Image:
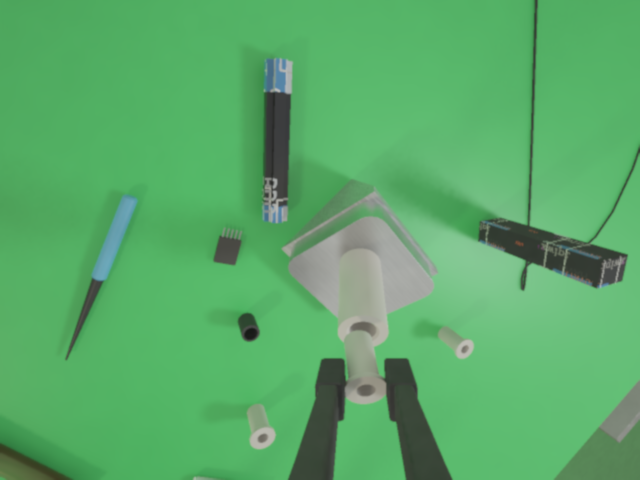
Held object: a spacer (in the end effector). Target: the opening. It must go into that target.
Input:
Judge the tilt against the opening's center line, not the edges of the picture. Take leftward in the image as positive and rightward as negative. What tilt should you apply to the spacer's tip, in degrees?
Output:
-6°

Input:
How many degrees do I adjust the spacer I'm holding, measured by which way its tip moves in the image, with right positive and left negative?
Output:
6°

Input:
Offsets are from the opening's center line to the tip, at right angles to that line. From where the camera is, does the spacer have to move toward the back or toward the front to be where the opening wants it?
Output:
back

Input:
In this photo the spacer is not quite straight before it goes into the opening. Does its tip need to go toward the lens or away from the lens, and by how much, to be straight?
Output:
Toward the lens, 5°

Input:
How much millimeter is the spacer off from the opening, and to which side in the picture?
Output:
2.6 mm to the left

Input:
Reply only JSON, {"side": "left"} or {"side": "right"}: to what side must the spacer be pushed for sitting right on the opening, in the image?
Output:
{"side": "right"}
